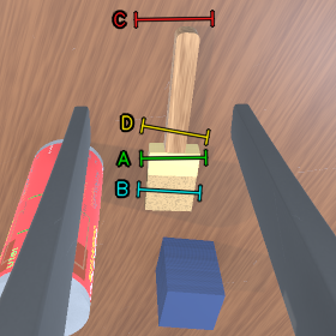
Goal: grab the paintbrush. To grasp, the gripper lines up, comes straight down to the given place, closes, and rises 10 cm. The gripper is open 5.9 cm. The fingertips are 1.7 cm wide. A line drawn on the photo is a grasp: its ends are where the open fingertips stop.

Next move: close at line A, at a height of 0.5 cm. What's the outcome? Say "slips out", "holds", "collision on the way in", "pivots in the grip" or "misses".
holds
